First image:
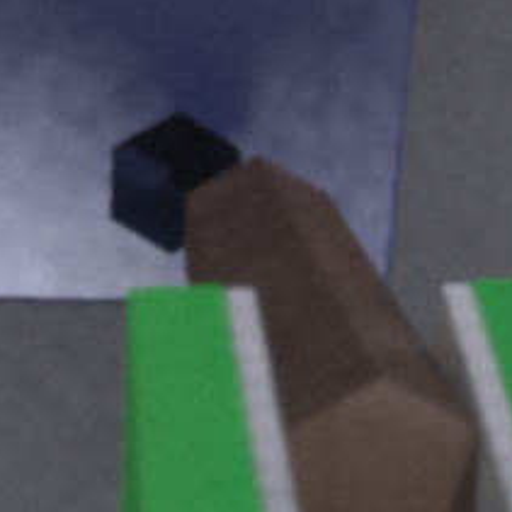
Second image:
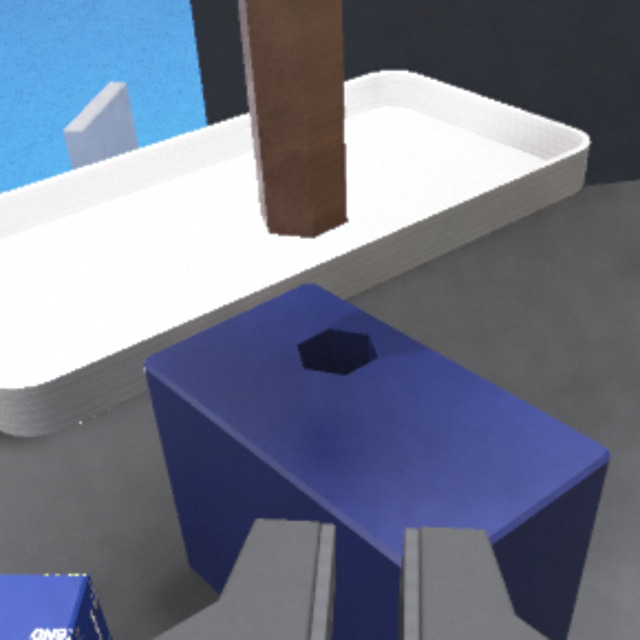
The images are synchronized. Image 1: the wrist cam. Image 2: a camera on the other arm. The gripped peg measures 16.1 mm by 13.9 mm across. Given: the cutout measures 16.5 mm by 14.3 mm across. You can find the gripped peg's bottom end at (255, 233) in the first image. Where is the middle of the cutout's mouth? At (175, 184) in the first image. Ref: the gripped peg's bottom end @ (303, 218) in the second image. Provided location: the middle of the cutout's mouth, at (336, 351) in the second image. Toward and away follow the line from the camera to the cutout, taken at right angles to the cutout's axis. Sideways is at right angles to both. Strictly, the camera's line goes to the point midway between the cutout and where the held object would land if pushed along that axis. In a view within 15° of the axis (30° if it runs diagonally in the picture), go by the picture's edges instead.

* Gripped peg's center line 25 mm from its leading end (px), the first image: (293, 311)
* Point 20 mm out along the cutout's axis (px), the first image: (193, 233)
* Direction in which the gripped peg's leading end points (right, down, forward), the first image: [-0.02, -0.33, 0.94]
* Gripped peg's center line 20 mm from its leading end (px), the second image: (295, 96)
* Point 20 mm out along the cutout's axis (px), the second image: (332, 254)
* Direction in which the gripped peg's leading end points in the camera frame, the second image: [0.04, 0.71, 0.70]
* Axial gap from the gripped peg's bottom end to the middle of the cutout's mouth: 25.2 mm
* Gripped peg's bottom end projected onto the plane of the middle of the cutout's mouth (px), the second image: (311, 343)
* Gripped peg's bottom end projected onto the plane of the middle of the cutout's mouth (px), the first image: (225, 170)
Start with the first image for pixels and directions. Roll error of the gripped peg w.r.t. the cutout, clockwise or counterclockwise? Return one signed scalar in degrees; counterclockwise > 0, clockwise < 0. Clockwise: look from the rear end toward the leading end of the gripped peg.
+2.8
